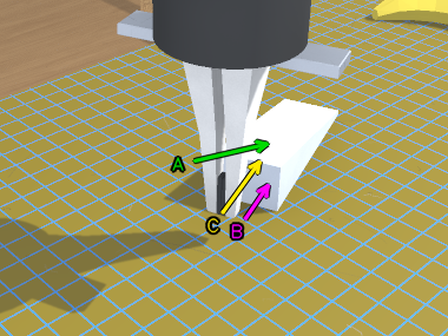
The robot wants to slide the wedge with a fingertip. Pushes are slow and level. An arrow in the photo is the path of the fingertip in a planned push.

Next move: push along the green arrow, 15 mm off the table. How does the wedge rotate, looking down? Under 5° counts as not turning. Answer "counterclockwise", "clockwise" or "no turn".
counterclockwise
